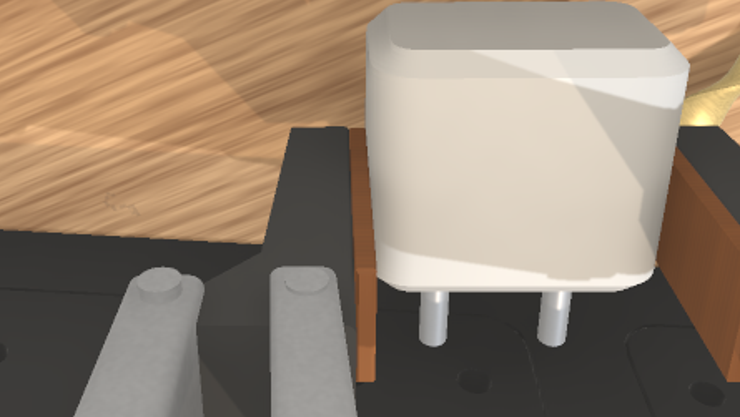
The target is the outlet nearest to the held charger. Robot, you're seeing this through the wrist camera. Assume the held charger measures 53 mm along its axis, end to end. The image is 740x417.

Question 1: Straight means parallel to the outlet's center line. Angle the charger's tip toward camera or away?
away
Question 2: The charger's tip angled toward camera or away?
toward
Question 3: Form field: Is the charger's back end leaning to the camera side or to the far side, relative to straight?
The back end leans 3° to the far side.
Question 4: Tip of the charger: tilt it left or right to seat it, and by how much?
Left by 5°
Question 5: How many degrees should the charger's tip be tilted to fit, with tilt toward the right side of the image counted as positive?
-5°
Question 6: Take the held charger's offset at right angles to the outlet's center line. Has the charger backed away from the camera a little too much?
Yes
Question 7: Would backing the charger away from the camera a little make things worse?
Yes
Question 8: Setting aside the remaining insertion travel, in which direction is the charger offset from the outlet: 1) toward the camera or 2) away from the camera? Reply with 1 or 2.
2
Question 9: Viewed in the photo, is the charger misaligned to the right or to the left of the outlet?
Right
